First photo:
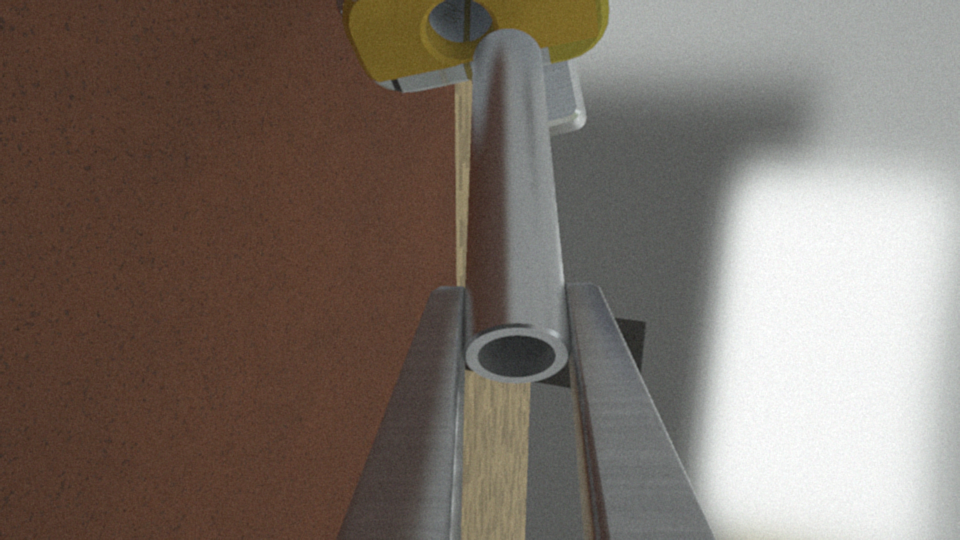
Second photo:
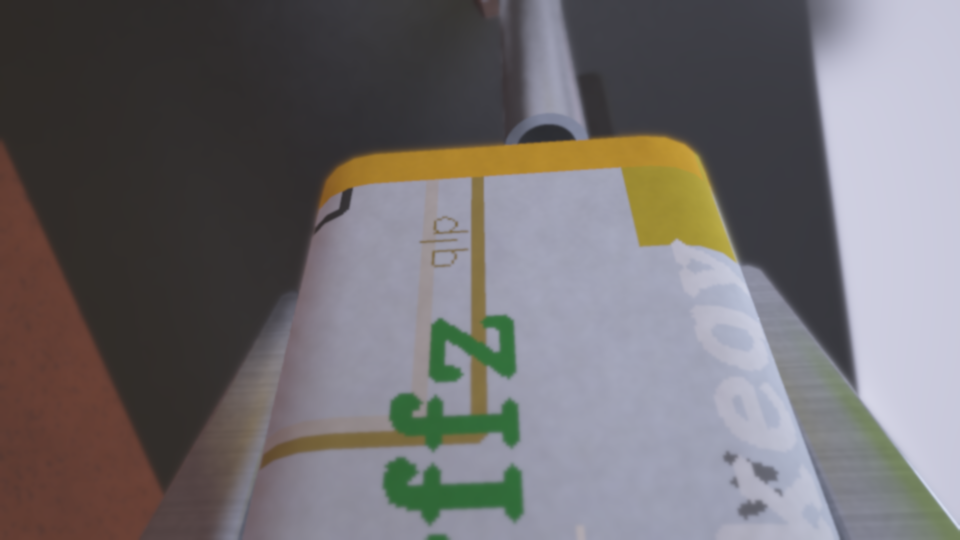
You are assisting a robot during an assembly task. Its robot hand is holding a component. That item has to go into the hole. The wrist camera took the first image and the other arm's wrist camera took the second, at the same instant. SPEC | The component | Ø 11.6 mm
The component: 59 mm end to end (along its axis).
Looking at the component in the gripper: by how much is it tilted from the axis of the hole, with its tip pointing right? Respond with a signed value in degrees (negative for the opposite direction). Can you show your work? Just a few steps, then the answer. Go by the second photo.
Tip at (546, 150)
30 mm back along its center line: (534, 48)
If it were straight, that would be at (532, 36)
The difference has a component of 1.3 px right
At about 5.93 px/mm, that's 1.3 / 5.93 = 0.2 mm
Its rear end leans asin(0.2 / 30) = 0° that way
Answer: 0

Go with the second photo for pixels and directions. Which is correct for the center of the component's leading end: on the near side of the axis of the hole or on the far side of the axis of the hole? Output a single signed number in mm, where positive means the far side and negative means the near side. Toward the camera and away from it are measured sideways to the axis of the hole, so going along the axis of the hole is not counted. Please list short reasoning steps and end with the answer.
Tip at (546, 150), hole at (487, 208)
Gap along the axis ≈ 9.4 mm
Pushed straight in, it lands at (552, 197)
Its miss has a component of 6.0 px to the near side
Scale that way ≈ 5.64 px/mm
Offset = 6.0 / 5.64 = 1.1 mm
Answer: -1.1
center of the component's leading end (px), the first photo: (507, 61)
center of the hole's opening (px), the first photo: (459, 33)
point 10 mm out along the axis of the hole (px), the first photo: (458, 67)
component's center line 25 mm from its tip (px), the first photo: (510, 155)
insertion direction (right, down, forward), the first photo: [0.00, -0.81, 0.59]
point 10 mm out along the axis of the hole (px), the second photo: (486, 158)
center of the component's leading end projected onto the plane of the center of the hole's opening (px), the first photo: (506, 29)

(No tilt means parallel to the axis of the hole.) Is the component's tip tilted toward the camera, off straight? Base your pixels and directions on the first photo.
No.

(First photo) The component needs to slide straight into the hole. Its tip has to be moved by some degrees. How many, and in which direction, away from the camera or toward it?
4 degrees, toward the camera.
